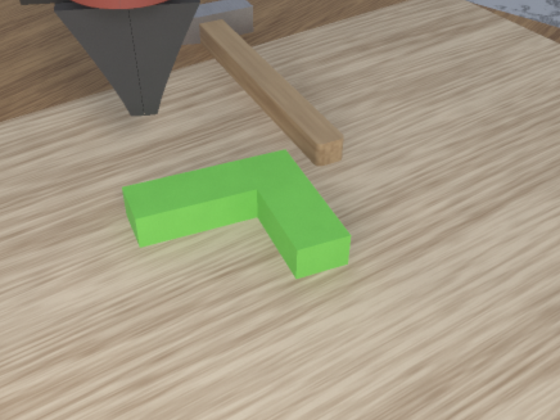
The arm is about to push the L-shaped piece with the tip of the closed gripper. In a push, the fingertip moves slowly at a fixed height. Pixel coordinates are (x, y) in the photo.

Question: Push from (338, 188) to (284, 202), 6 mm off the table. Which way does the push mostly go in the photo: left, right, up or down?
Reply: left

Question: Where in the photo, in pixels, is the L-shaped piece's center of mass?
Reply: (245, 206)

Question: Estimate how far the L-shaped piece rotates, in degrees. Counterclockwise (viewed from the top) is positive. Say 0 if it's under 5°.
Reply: 0
